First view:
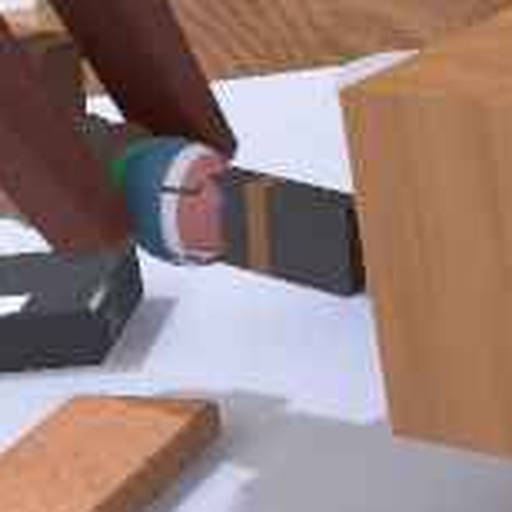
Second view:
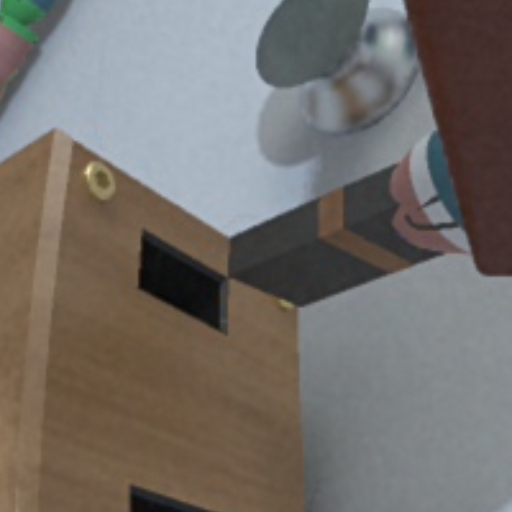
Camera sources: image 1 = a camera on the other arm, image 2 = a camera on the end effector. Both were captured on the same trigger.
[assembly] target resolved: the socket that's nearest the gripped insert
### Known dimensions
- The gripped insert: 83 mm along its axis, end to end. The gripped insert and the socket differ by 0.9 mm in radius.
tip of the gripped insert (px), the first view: (360, 248)
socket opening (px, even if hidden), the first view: (409, 224)
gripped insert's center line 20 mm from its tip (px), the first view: (247, 219)
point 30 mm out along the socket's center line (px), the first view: (230, 203)
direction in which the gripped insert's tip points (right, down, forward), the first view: [0.72, 0.11, -0.68]
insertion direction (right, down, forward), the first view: [0.75, 0.02, -0.66]
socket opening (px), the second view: (185, 283)
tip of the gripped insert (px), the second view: (264, 274)
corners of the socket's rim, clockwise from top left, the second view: (145, 235), (225, 281), (224, 328), (142, 285)
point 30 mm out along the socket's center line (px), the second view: (394, 192)
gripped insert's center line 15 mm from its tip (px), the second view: (362, 234)
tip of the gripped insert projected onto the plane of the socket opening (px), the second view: (209, 297)
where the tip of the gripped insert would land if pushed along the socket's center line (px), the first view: (415, 255)

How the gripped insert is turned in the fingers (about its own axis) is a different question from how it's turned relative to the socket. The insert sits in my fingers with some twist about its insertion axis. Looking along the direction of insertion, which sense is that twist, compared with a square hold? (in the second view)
Counterclockwise

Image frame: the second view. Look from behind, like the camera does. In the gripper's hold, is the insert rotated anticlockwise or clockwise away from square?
It's rotated anticlockwise by 14.4 degrees.

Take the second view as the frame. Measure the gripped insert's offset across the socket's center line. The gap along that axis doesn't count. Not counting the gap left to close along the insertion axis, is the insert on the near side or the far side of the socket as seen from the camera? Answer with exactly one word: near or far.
far

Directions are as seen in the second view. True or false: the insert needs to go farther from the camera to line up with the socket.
False

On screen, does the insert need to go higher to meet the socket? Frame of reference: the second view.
Yes

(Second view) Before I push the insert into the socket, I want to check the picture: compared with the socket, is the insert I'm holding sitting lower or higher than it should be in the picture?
lower

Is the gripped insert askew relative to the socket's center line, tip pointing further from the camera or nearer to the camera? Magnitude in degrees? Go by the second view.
5.8 degrees further

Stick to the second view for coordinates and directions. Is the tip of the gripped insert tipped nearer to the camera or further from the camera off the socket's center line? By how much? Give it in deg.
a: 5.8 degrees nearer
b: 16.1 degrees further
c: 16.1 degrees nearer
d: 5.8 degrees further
d

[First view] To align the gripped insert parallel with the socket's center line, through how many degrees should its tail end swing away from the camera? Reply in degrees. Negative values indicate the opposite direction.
-1.6

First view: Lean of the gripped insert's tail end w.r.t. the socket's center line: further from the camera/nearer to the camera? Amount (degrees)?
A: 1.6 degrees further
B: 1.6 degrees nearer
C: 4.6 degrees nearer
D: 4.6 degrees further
A
